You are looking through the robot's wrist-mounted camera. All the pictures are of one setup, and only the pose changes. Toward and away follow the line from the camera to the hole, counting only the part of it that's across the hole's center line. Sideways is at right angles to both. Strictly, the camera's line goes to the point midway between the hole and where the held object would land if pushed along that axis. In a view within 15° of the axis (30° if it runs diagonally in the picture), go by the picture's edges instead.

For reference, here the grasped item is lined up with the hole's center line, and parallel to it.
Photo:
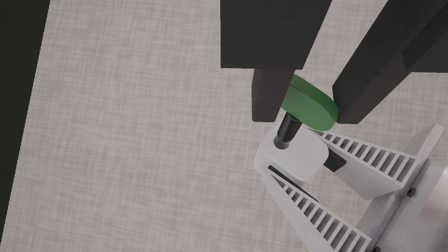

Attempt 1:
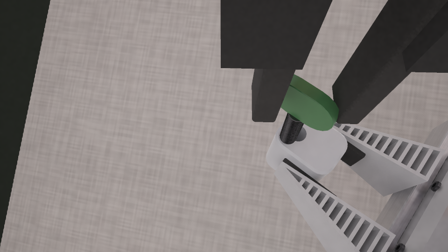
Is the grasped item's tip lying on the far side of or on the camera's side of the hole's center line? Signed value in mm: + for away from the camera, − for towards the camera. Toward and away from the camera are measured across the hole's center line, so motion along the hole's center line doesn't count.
-4

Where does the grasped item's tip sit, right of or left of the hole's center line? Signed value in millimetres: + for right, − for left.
-3

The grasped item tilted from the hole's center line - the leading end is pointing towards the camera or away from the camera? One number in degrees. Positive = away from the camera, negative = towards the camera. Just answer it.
0

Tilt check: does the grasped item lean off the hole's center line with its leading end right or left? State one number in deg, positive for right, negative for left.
2

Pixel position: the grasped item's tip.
[287, 136]

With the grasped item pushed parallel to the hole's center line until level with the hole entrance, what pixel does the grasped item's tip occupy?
[287, 137]

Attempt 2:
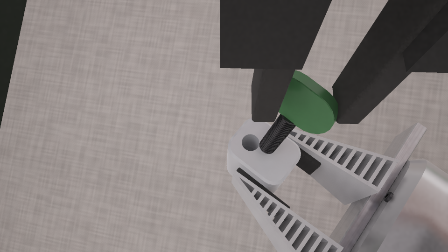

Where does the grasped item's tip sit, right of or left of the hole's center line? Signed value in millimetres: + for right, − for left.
8

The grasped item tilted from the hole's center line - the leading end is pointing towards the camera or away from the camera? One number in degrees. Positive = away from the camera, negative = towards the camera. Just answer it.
-14

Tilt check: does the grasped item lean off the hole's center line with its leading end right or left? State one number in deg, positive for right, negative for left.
-10

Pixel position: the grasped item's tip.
[267, 146]

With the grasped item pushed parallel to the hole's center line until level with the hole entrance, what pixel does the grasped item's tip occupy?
[266, 147]

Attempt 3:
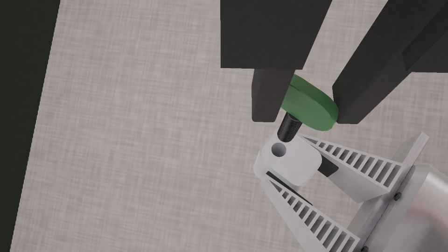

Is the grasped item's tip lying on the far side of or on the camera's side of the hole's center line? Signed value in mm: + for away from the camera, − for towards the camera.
-1

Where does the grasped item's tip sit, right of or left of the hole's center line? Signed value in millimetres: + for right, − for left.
-1

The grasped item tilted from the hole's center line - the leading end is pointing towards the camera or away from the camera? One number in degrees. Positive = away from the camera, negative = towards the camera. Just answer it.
0

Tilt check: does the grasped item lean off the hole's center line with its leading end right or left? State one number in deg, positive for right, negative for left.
0

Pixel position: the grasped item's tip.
[285, 134]

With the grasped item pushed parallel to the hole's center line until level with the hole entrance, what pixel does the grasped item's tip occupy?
[276, 150]

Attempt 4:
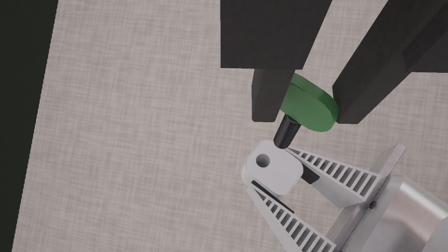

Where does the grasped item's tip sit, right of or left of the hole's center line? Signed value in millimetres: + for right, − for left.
4

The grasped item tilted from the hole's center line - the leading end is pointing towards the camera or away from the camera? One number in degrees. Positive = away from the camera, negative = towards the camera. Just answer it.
-7

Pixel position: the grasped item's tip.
[281, 141]

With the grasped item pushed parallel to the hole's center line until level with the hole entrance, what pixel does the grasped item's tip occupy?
[270, 161]

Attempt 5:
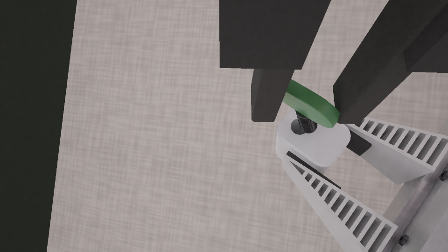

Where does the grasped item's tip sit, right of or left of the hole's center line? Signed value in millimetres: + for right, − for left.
4

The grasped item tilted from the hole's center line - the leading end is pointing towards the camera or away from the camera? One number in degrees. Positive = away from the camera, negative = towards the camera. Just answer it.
7

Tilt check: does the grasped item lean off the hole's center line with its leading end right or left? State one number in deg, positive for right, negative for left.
8

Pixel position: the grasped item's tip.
[308, 125]

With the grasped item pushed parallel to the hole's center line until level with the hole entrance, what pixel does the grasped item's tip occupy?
[308, 127]

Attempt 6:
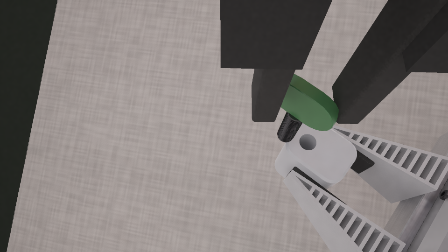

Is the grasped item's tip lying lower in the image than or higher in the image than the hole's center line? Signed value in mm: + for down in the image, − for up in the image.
-2

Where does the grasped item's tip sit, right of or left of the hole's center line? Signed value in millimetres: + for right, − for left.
-11

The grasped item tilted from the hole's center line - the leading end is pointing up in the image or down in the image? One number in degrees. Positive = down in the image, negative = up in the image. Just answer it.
0

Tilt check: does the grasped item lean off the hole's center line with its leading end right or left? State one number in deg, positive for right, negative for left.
0

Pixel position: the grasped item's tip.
[285, 134]

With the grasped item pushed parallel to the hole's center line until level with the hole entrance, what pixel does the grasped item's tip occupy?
[284, 137]

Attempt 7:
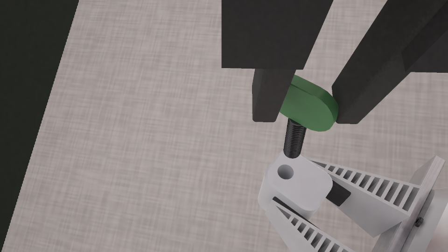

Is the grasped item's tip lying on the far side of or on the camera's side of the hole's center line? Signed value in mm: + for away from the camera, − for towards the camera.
2

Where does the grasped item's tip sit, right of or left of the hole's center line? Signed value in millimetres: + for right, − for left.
-1

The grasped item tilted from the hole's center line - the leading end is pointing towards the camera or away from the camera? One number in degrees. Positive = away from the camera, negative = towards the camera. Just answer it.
-1

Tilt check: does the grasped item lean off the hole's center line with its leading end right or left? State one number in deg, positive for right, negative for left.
5

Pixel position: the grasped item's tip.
[291, 151]

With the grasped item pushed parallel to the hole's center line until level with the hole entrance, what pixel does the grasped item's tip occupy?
[285, 168]
